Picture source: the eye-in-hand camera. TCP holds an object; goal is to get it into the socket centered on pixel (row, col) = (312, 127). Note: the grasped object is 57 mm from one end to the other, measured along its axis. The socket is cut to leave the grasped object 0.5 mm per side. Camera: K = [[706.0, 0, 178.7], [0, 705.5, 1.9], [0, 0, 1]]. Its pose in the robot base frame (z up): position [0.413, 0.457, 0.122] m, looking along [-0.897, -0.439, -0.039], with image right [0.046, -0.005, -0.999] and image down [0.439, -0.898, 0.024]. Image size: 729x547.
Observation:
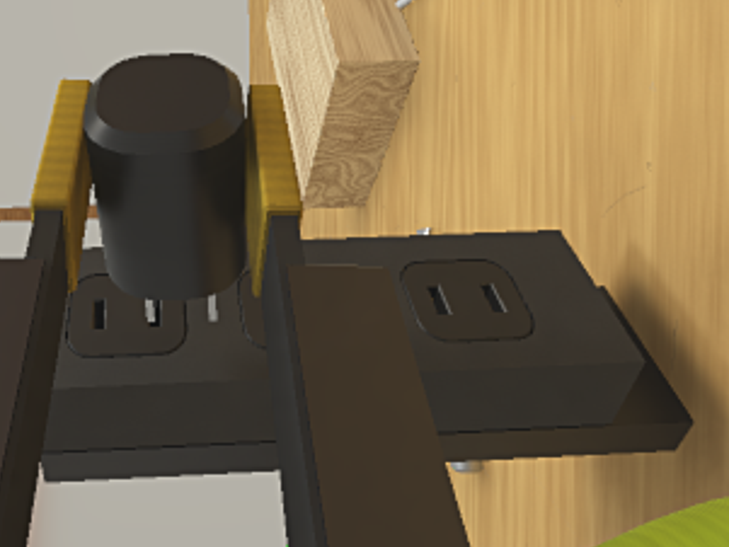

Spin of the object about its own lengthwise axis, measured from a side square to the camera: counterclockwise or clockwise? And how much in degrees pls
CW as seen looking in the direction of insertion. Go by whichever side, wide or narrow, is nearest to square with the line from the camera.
5 deg clockwise
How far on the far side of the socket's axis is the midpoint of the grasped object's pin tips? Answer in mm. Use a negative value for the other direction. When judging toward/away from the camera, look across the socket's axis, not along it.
-8
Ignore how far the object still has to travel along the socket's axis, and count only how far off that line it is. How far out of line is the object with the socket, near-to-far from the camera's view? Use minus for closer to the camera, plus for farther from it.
-8 mm
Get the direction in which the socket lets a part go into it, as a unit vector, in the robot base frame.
[-0.08, -1.00, 0.00]
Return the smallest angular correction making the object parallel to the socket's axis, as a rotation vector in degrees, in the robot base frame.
[-3, 0, -2]
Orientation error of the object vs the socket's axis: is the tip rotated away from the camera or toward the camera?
Toward
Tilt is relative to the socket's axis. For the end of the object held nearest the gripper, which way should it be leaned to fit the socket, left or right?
right
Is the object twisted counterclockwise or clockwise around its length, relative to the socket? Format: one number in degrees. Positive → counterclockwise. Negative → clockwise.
-3
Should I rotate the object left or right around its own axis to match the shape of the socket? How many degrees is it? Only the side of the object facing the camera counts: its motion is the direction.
3 deg right
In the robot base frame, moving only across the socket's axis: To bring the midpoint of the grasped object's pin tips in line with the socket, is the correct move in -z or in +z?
+z
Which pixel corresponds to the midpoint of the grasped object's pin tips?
[182, 309]
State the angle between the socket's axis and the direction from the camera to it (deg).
36
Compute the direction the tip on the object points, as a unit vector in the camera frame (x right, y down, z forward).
[0.06, 0.87, 0.49]
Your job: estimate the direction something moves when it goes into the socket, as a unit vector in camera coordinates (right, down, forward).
[0.00, 0.86, 0.51]
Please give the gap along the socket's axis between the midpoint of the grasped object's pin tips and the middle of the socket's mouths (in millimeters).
11
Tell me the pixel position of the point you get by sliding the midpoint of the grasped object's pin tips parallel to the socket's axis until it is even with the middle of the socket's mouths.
[182, 341]
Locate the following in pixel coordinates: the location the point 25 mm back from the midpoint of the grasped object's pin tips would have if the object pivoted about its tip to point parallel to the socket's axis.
[182, 225]
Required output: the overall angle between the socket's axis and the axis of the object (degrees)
4
